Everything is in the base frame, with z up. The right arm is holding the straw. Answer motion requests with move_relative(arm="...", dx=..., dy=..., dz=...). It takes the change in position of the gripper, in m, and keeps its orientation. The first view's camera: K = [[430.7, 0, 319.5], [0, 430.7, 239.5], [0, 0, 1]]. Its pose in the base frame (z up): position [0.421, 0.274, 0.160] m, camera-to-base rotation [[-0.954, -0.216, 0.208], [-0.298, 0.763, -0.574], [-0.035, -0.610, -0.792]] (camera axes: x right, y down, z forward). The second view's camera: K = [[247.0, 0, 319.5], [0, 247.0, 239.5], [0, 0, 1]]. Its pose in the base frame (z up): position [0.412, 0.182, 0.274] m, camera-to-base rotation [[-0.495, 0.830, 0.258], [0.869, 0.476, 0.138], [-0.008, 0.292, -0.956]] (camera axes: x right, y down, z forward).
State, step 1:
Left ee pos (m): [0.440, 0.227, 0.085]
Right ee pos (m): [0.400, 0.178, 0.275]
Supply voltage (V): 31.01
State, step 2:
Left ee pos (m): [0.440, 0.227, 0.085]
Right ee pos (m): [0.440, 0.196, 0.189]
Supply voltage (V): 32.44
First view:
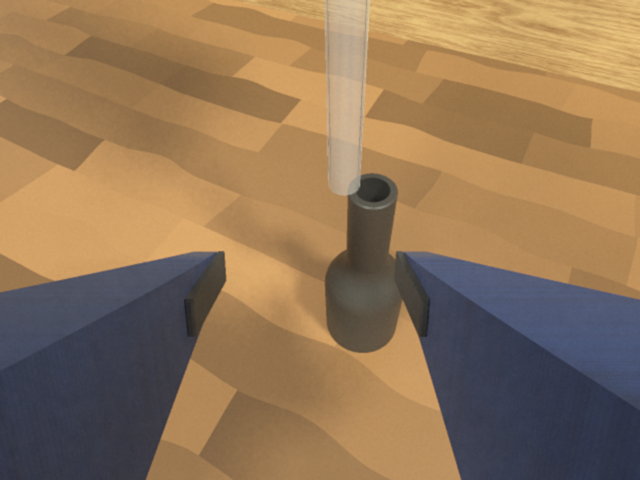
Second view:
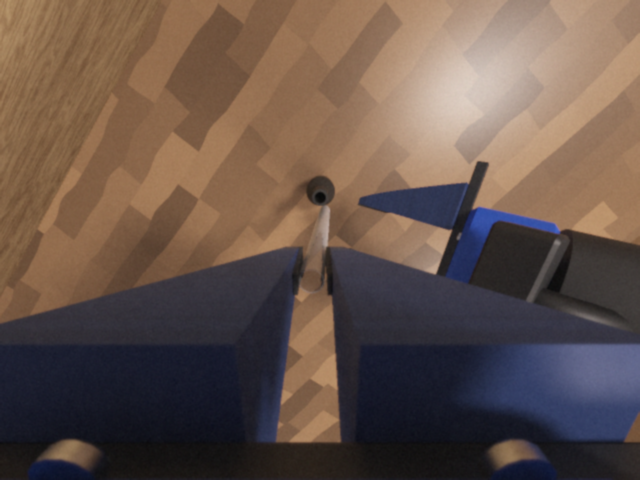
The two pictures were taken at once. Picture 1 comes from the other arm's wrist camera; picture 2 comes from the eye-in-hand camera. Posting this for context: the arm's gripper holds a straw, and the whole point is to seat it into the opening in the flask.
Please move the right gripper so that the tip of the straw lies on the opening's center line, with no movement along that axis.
move_relative(arm="right", dx=-0.006, dy=-0.008, dz=0.000)
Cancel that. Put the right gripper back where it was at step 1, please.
move_relative(arm="right", dx=-0.040, dy=-0.018, dz=0.086)
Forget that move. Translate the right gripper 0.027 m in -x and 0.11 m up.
move_relative(arm="right", dx=-0.027, dy=0.000, dz=0.110)
